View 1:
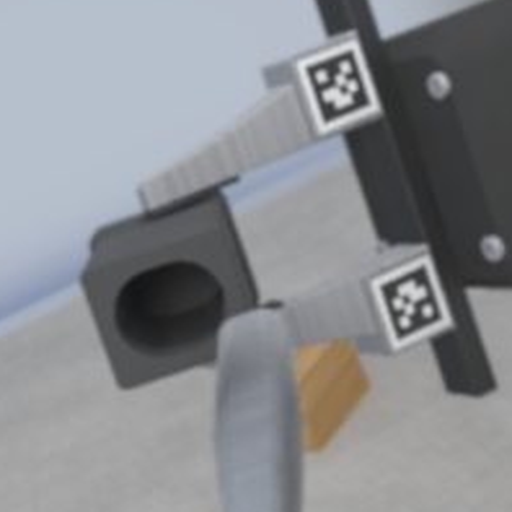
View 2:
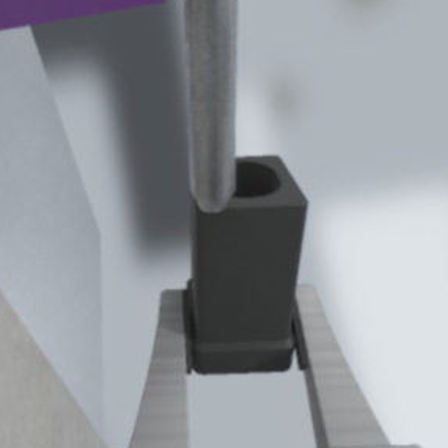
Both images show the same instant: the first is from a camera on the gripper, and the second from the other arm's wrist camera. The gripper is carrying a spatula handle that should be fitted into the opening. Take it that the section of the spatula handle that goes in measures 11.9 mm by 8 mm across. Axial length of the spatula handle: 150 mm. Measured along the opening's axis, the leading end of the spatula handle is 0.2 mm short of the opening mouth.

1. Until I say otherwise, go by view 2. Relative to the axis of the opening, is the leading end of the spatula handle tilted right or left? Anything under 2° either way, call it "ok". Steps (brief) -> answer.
Leading end at (211, 204)
30 mm back along its center line: (210, 33)
If it were straight, that would be at (214, 34)
The difference has a component of 3.8 px left
At about 6.36 px/mm, that's 3.8 / 6.36 = 0.6 mm
Its back end leans asin(0.6 / 30) = 1° that way, so its leading end points right
So: ok
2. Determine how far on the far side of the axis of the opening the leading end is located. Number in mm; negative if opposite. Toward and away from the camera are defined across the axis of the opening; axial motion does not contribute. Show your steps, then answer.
Leading end at (211, 204), opening at (242, 177)
Gap along the axis ≈ 0.2 mm
Pushed straight in, it lands at (211, 205)
Its miss has a component of 28.0 px towards the camera
Scale that way ≈ 2.14 px/mm
Offset = 28.0 / 2.14 = 13.1 mm
So: -13.1
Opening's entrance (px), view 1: (169, 309)
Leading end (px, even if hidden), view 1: (252, 330)
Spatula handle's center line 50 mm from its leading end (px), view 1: (257, 422)
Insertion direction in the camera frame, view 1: [0.07, -0.12, 0.99]
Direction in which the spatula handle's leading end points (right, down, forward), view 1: [0.09, -0.14, 0.99]
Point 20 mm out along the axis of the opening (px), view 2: (247, 82)
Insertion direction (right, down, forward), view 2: [0.04, 0.85, 0.52]
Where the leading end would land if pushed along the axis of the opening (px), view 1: (252, 329)
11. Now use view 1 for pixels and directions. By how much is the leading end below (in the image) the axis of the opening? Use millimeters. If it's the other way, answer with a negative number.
3.3
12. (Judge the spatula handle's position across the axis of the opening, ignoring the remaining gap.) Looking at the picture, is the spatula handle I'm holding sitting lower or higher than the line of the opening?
lower
